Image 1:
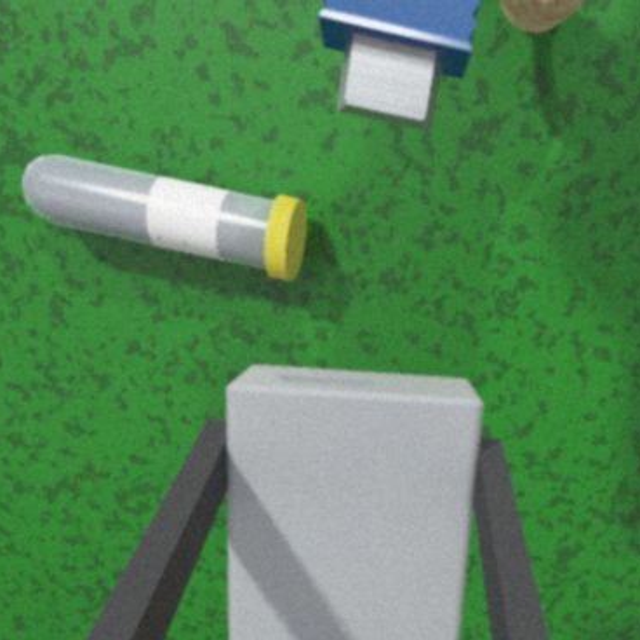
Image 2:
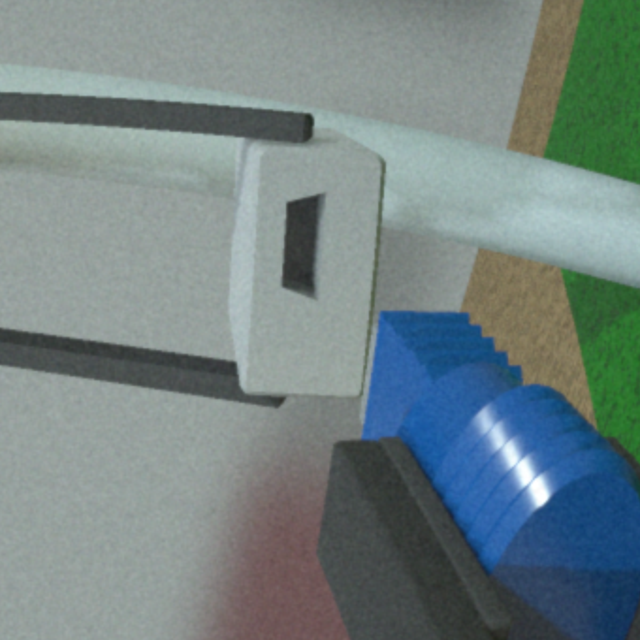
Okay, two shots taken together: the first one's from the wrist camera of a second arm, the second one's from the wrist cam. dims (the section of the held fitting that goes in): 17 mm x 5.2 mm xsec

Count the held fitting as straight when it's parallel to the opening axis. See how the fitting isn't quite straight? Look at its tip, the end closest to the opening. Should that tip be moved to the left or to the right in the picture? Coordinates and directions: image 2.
Right

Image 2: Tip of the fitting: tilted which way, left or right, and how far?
8° to the left

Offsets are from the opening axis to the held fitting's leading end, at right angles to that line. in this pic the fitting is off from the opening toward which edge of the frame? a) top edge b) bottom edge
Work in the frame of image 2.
b

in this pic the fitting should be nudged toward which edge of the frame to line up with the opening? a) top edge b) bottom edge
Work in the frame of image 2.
a

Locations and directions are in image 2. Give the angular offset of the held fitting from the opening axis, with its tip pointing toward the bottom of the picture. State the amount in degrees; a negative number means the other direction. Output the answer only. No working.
-6

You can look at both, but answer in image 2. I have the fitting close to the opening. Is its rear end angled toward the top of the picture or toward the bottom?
Bottom

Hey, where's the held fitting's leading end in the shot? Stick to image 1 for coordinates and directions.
[384, 117]

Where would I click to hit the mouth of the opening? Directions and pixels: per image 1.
[329, 381]

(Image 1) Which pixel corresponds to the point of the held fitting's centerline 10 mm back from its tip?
[394, 54]

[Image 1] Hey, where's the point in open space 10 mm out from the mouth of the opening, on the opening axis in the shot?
[330, 325]

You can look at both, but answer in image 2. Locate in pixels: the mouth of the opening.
[303, 246]

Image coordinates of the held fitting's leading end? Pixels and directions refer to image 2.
[383, 371]

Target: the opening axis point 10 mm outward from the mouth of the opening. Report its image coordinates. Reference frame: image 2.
[310, 257]

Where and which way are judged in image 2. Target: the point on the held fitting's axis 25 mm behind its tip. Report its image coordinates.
[449, 465]

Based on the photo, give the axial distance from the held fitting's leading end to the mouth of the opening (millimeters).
45

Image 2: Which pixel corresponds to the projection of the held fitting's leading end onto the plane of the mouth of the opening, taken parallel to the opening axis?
[336, 290]

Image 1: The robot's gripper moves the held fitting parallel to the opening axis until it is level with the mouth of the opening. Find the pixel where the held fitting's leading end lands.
[370, 377]
